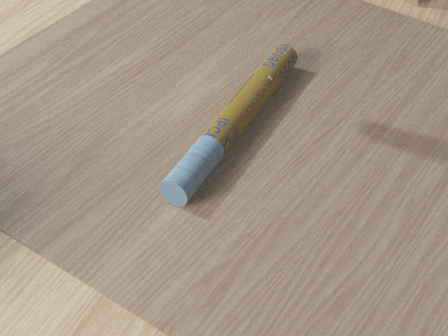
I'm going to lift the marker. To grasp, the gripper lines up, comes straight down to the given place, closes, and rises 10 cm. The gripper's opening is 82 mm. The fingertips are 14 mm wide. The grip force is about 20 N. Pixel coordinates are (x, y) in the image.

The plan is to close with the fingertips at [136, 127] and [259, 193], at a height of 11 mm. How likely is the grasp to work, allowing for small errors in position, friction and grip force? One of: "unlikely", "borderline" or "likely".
borderline
